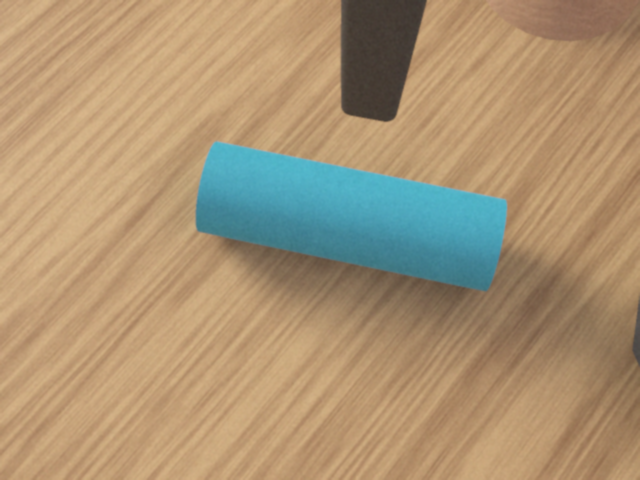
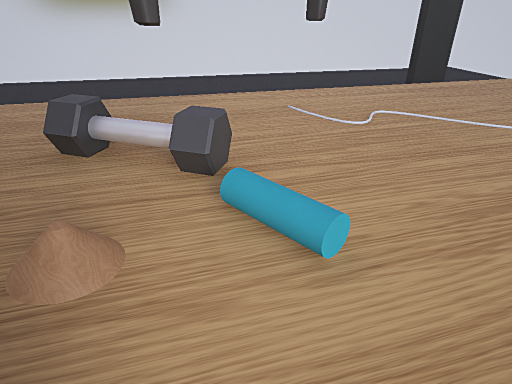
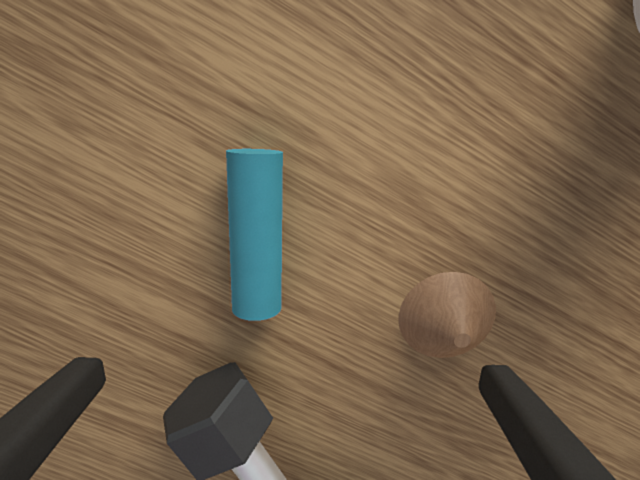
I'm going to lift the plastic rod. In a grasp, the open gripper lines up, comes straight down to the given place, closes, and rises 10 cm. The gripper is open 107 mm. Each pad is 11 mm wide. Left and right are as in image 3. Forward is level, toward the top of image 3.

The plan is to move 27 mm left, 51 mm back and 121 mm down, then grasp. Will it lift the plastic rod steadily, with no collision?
No.

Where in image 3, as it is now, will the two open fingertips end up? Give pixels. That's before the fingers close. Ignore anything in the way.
[181, 313] and [348, 316]

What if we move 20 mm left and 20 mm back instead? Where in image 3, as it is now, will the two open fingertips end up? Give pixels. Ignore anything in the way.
[50, 427] and [405, 433]

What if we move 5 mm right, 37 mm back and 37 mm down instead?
[182, 387] and [442, 391]

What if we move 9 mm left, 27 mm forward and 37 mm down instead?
[122, 241] and [422, 247]
